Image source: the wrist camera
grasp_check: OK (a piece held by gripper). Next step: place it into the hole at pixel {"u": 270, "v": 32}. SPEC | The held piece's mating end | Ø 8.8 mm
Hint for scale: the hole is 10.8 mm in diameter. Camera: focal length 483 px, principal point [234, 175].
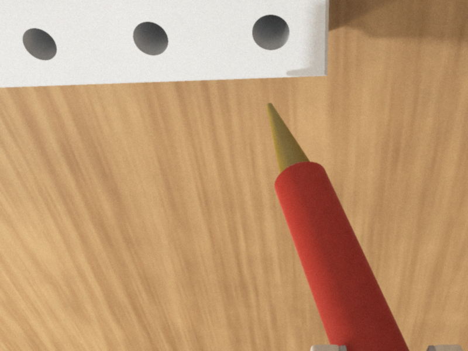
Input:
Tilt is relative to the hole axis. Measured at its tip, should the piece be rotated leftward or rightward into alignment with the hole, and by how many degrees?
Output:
Rightward, 19.1°
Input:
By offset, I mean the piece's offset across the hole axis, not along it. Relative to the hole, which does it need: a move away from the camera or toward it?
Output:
toward
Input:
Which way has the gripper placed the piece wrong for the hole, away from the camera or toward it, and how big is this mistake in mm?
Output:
Away from the camera, 14.5 mm.
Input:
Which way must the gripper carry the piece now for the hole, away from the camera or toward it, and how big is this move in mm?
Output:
Toward the camera, 14.5 mm.
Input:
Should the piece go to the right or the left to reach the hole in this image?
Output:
The left
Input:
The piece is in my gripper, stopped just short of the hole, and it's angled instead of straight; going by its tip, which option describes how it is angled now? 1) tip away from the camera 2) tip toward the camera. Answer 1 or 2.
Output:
2
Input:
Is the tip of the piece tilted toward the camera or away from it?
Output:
toward
